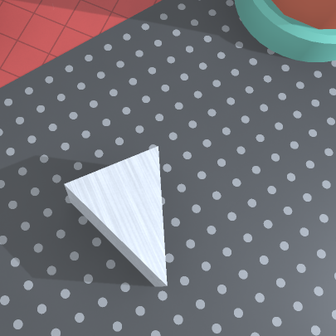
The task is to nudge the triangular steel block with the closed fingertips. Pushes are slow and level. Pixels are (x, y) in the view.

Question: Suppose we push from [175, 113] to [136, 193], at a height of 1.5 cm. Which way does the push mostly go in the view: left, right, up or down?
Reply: down

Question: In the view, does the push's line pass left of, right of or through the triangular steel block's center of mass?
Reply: Through it

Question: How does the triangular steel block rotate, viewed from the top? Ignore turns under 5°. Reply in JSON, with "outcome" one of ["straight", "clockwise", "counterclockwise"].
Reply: {"outcome": "straight"}
